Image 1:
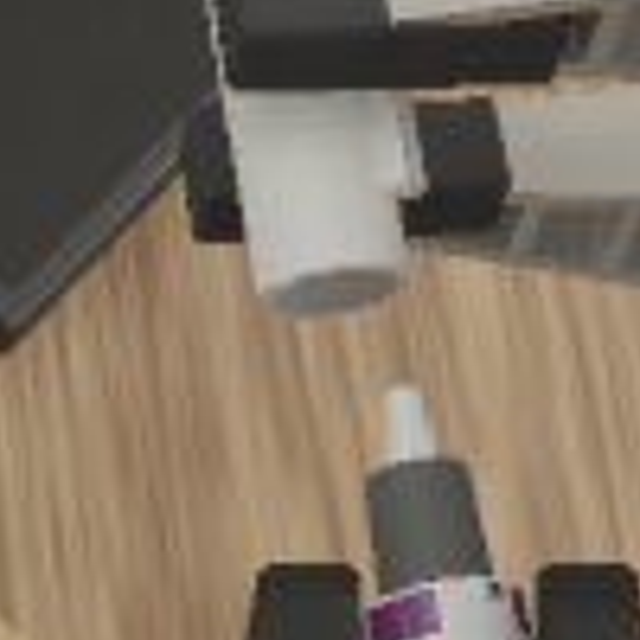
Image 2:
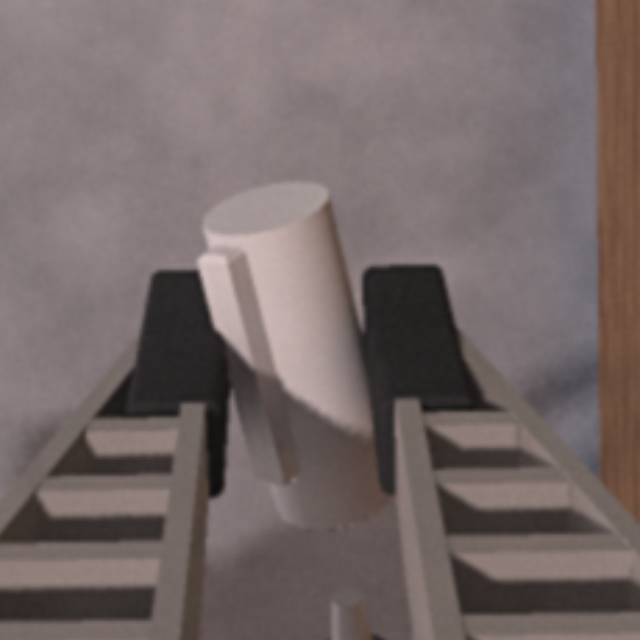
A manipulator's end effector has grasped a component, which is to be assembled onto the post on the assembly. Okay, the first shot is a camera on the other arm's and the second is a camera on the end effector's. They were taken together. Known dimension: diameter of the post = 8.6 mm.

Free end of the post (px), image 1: (401, 394)
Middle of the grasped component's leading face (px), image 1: (335, 294)
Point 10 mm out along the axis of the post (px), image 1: (378, 272)
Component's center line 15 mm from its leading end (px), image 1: (302, 106)
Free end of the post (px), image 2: (346, 598)
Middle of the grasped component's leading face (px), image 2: (337, 495)
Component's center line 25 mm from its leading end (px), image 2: (276, 250)
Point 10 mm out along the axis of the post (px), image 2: (335, 503)
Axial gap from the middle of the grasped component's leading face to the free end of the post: 8.6 mm
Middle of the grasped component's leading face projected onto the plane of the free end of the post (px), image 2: (347, 574)
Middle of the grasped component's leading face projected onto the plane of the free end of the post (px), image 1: (354, 398)

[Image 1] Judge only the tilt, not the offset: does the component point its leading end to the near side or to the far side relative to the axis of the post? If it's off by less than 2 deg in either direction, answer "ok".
Far side

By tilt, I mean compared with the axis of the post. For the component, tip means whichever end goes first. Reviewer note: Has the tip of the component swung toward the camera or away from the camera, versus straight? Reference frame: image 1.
The tip has swung 7° away from the camera.

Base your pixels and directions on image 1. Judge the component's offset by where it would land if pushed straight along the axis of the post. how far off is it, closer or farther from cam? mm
closer, 0.7 mm

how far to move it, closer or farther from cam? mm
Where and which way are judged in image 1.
farther, 0.7 mm
